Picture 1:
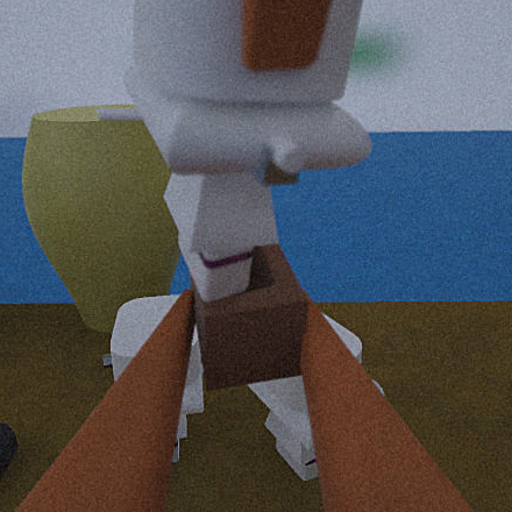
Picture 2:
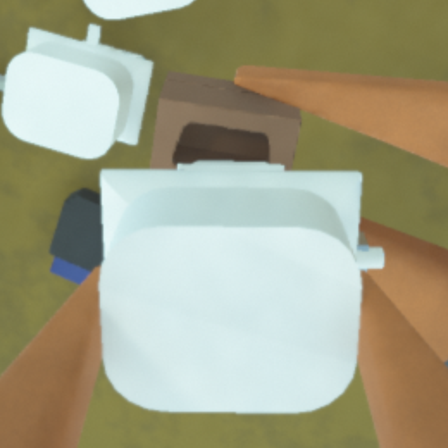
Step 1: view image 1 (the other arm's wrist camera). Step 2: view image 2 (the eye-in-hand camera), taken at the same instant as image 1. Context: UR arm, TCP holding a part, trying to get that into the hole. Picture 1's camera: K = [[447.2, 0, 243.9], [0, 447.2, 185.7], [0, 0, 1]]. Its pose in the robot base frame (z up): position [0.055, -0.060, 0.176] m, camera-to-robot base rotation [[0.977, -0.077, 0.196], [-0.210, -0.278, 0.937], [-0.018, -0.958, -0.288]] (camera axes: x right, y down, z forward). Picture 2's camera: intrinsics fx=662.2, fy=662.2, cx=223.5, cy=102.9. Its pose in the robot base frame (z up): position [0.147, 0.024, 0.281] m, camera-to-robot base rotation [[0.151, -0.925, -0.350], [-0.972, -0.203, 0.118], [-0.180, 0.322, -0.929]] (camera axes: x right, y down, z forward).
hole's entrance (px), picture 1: (241, 260)
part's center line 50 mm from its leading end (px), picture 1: (232, 60)
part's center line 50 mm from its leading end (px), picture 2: (230, 279)
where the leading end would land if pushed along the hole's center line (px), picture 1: (212, 270)
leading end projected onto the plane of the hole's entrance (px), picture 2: (230, 180)

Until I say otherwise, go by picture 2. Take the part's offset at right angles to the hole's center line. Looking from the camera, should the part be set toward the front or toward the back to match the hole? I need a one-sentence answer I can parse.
It should be set toward the front.

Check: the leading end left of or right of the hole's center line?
right

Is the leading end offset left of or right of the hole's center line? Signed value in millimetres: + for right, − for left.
2

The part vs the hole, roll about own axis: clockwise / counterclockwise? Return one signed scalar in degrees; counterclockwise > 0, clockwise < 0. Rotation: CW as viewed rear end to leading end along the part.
9

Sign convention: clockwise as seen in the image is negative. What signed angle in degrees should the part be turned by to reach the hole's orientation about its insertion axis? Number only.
-9
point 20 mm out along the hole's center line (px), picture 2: (221, 187)
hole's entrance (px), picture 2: (223, 151)
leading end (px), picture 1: (212, 268)
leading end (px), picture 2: (230, 181)
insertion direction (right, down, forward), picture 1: [-0.01, 0.90, 0.43]

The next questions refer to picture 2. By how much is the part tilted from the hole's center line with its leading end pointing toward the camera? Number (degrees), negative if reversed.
-6

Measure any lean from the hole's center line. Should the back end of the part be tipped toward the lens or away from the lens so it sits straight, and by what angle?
Away from the lens, 6°
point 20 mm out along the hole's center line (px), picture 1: (242, 189)
